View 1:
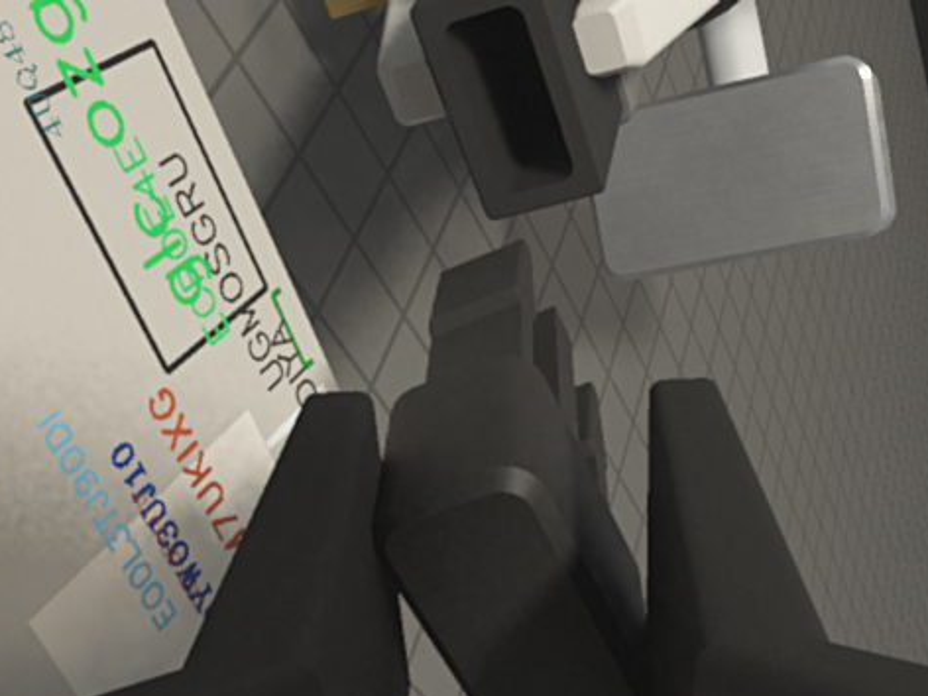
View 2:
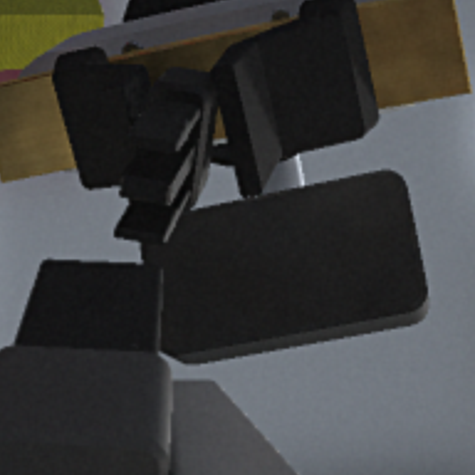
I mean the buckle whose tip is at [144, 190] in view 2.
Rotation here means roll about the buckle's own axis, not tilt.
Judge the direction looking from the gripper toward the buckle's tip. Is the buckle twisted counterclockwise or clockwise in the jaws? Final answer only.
counterclockwise
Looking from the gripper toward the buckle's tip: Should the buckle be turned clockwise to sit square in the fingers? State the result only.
yes
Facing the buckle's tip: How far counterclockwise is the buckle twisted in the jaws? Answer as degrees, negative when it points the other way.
-21
